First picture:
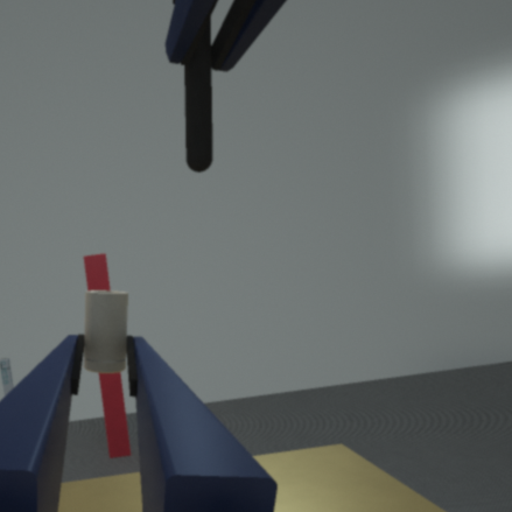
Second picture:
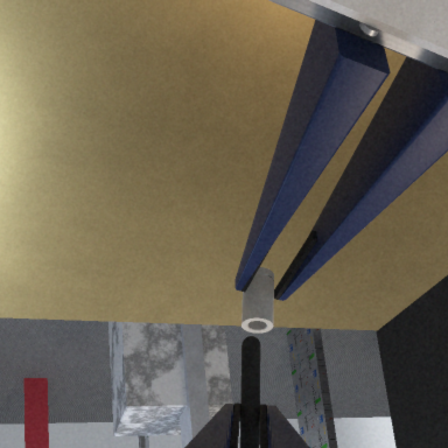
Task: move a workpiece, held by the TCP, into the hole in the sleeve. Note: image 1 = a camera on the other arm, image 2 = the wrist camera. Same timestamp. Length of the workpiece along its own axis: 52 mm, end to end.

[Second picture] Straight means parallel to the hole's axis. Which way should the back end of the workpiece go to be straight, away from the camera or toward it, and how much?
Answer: Toward the camera, 7 degrees.

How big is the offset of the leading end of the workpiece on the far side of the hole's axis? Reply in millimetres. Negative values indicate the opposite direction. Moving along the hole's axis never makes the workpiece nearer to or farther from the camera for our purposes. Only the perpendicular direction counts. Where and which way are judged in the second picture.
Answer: -49

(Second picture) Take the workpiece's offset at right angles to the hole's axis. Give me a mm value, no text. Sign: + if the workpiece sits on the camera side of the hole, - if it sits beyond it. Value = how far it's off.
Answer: 49
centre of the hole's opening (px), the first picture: (106, 292)
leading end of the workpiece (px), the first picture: (199, 171)
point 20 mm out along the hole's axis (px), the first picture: (108, 224)
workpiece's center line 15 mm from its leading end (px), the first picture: (198, 102)
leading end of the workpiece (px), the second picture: (251, 336)
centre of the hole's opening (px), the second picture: (257, 325)
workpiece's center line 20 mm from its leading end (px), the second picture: (250, 398)
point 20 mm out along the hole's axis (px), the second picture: (255, 370)
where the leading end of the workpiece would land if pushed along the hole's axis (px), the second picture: (254, 255)
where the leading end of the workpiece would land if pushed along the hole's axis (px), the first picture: (192, 306)
